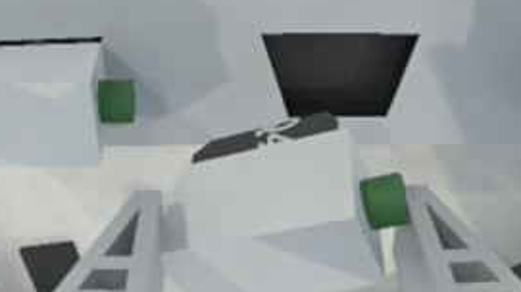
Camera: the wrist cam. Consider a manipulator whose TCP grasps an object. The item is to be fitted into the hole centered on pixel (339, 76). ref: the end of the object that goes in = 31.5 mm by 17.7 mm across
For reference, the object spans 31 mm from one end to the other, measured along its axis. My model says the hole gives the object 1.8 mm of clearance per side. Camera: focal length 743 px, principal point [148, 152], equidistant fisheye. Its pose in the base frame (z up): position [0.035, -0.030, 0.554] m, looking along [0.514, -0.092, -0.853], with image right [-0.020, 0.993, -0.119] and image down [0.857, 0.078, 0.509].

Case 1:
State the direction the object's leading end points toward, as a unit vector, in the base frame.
[-0.28, 0.07, -0.96]

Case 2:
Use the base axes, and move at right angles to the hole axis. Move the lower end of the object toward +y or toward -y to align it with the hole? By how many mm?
+y, 13.4 mm

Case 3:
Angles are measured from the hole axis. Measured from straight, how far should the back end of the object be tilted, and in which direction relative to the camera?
15°, toward the camera

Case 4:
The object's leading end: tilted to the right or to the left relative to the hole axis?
Right

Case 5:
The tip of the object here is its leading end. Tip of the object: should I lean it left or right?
Left.

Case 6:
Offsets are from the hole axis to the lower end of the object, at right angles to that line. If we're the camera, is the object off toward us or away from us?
away from us

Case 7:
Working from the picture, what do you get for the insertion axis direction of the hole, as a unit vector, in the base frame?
[0.00, 0.00, -1.00]

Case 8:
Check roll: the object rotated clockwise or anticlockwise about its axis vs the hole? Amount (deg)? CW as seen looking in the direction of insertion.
Anticlockwise, 22°

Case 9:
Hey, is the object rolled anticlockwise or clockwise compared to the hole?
Anticlockwise

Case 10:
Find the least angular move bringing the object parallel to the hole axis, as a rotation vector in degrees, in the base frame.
[-4, -16, 0]
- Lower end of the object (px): [280, 149]
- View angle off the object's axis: 46°
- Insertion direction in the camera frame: [0.12, -0.51, 0.85]
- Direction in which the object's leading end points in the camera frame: [0.18, -0.72, 0.67]
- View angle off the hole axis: 26°
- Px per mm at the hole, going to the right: 4.3
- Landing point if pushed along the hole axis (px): [277, 107]
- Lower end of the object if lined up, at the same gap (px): [349, 116]
